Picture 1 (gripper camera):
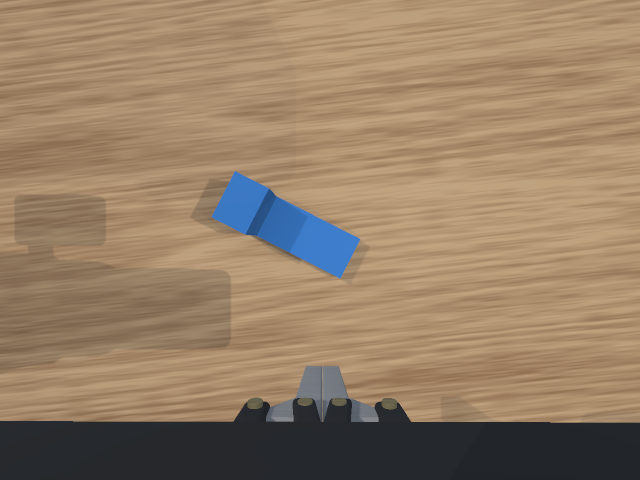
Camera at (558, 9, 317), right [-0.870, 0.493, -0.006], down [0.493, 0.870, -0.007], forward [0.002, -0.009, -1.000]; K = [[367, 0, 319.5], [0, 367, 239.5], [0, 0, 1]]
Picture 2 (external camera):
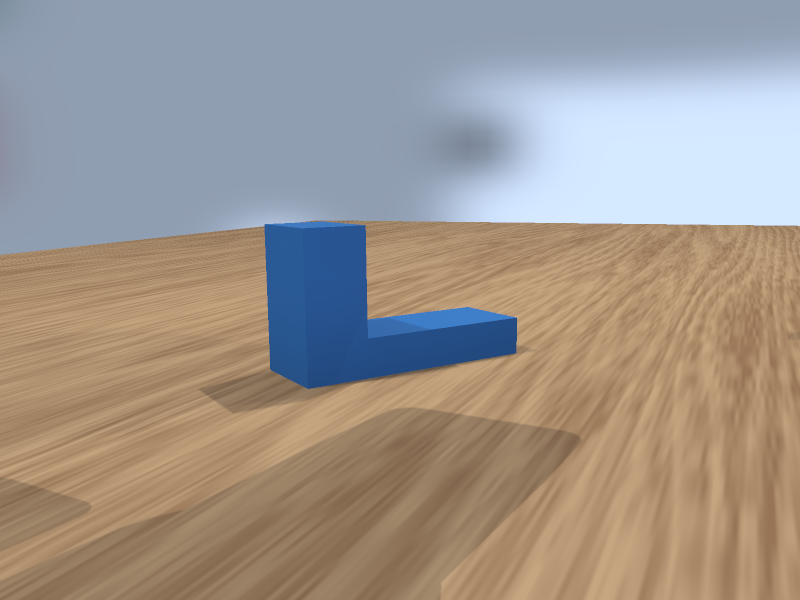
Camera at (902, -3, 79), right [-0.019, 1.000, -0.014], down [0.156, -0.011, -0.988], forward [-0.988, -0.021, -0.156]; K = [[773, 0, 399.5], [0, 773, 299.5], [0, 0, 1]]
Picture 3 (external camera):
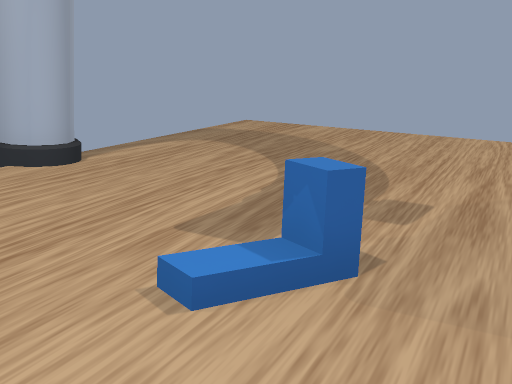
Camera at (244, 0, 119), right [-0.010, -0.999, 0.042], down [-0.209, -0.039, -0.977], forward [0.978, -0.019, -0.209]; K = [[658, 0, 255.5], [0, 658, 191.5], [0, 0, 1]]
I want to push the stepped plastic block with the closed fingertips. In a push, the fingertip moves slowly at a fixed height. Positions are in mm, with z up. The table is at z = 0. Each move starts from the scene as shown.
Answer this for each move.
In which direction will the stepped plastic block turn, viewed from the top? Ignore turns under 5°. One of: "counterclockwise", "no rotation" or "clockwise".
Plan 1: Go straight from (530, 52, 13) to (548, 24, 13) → no rotation
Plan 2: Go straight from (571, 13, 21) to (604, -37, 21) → clockwise
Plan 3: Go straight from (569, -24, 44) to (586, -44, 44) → counterclockwise
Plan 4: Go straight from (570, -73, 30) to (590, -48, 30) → counterclockwise
